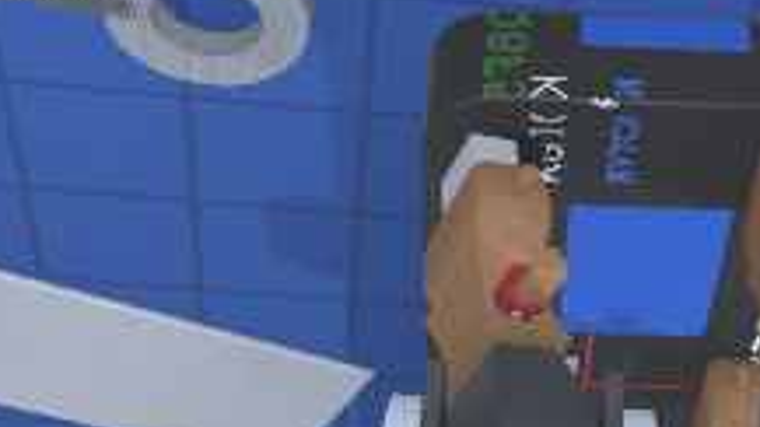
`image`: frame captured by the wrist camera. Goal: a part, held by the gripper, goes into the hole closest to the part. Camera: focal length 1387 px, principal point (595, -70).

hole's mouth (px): (514, 162)
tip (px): (477, 161)
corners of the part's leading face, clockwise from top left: (471, 133), (513, 140), (484, 188), (442, 182)
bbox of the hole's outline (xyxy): [485, 132, 544, 190]
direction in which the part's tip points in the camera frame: [-0.14, -0.68, 0.72]
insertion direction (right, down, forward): [-0.01, -0.69, 0.72]
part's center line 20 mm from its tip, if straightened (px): (467, 329)
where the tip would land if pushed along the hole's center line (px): (479, 124)
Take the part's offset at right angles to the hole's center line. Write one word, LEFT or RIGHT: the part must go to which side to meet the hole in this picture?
RIGHT
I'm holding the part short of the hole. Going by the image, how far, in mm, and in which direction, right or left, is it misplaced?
4.0 mm, left
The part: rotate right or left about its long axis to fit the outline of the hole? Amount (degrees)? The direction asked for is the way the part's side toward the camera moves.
20 degrees left
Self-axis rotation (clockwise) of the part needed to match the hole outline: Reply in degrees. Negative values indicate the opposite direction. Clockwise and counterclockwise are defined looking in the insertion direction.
-20
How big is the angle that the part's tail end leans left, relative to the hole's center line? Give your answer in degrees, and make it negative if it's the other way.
-7
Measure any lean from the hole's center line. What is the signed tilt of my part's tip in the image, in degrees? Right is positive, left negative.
-7°
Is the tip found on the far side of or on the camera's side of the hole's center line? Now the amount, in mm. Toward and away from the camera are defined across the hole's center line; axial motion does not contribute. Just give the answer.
6.6 mm to the camera's side
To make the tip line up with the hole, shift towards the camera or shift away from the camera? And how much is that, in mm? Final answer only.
6.6 mm away
